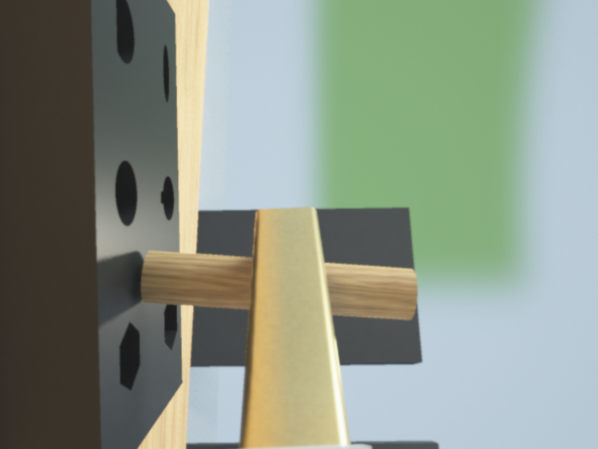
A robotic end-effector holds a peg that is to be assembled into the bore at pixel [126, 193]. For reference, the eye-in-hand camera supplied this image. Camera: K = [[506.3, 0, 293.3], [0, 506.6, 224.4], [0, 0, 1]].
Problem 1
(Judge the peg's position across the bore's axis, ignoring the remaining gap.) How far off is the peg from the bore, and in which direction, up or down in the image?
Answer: 22.6 mm down
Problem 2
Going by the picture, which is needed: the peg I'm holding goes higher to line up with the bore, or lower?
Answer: higher
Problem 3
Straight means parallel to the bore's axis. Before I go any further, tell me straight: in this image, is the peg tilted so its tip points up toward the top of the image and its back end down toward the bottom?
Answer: Yes
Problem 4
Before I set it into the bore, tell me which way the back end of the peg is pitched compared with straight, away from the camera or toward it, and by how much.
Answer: Away from the camera by 4°
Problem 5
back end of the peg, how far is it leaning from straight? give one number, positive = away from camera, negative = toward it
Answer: +4°
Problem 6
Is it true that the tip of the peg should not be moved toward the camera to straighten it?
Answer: Yes
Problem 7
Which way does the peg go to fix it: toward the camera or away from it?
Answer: Toward the camera, 11.2 mm.
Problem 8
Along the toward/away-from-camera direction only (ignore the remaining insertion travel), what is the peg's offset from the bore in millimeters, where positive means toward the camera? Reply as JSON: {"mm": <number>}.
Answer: {"mm": -11.2}
